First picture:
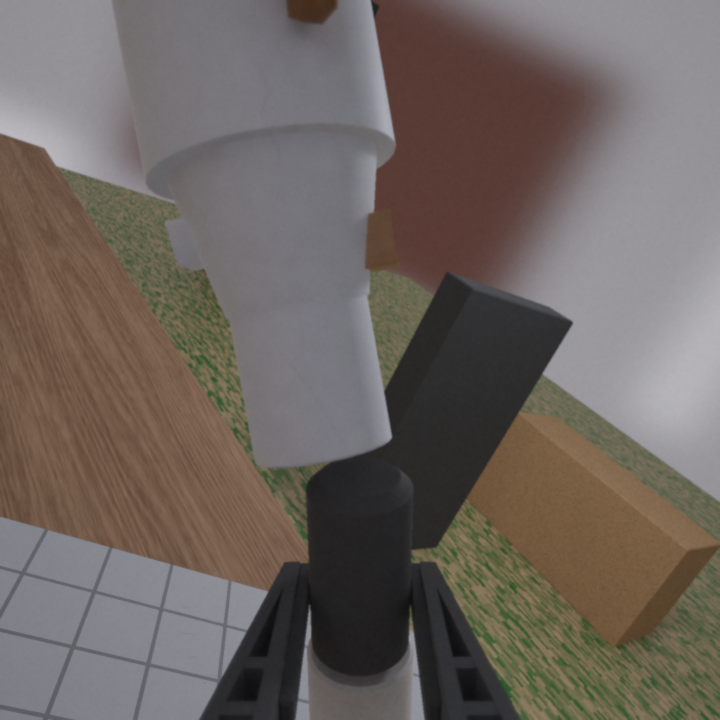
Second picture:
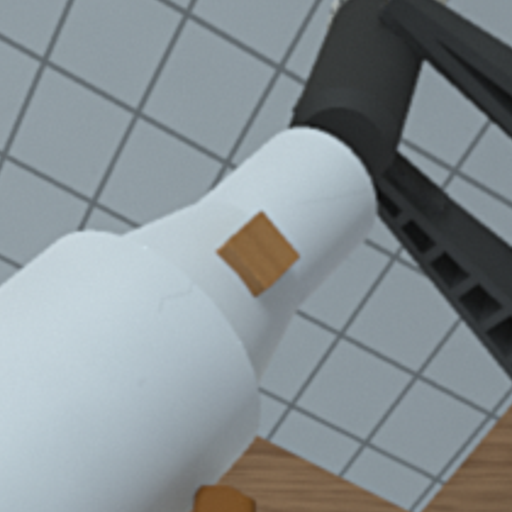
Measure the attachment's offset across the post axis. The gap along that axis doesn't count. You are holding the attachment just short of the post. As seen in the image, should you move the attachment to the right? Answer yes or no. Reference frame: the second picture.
Yes
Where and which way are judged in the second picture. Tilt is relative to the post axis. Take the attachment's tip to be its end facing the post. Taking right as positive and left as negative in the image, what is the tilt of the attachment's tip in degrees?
19°
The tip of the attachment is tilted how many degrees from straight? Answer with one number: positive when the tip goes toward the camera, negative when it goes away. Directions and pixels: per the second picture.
+3°
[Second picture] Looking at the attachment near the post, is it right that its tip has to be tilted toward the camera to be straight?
No
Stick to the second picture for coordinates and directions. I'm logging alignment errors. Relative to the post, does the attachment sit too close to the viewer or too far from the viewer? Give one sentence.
It sits too far from the viewer.
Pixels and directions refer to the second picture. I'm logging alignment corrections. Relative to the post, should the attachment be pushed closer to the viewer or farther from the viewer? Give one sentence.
It should be pushed closer to the viewer.
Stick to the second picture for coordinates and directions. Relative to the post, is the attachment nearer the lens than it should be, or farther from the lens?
Farther
